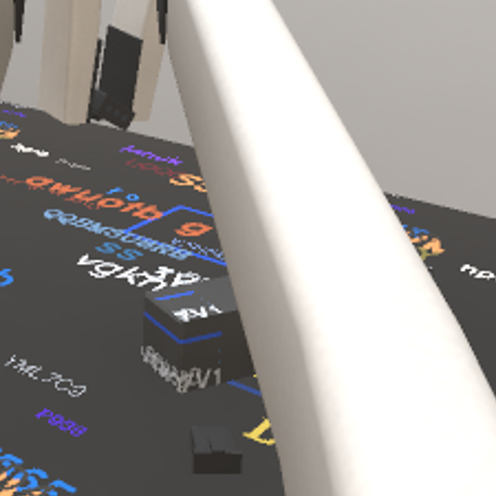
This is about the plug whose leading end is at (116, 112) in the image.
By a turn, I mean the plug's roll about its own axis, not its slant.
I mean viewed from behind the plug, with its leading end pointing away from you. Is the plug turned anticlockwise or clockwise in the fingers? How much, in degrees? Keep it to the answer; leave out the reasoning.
28.5° anticlockwise
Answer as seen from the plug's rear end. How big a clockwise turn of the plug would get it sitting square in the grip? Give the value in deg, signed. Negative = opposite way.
28.5
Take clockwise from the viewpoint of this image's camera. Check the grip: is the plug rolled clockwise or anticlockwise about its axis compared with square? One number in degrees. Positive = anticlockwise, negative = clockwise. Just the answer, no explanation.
-28.5
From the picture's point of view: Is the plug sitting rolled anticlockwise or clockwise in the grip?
Clockwise
